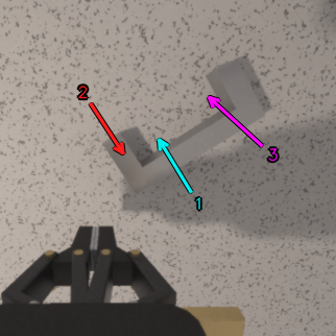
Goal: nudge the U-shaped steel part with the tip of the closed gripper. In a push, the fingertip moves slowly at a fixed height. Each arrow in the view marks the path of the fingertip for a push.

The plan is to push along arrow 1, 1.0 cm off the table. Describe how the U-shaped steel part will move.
It slides, and turns clockwise by about 30° (seen from above).

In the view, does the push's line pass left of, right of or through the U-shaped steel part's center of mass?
Left of it

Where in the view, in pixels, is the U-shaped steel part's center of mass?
[183, 137]

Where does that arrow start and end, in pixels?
From [190, 191] to [159, 140]
